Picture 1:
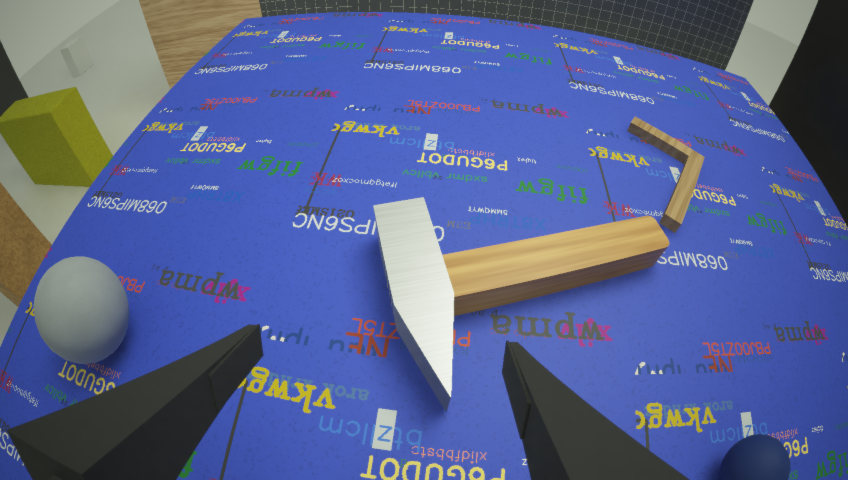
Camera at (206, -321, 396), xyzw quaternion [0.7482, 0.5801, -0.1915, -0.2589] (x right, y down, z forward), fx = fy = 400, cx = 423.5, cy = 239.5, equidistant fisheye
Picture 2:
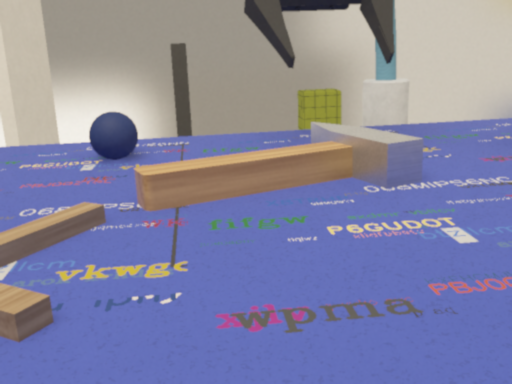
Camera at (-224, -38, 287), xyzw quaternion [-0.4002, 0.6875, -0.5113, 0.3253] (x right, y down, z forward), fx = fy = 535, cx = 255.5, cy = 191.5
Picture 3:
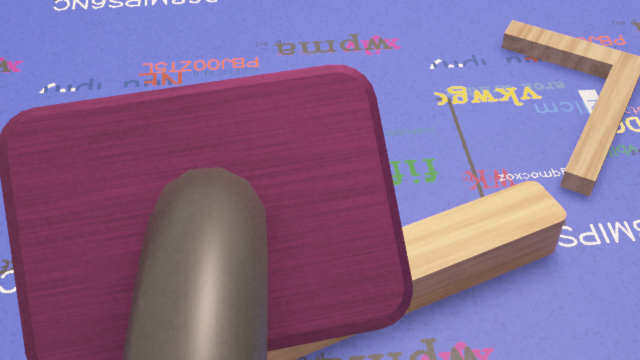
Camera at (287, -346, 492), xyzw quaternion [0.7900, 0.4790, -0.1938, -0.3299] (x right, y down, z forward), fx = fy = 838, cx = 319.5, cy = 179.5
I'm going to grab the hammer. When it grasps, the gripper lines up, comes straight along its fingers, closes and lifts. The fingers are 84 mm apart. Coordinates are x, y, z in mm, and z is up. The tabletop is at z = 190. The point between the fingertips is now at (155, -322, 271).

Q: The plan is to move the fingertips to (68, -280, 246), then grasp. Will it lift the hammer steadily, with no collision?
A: No

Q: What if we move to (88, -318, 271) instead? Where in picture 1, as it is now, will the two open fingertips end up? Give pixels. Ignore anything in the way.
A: (265, 202) and (454, 208)

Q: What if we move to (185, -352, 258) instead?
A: (206, 437) and (439, 470)
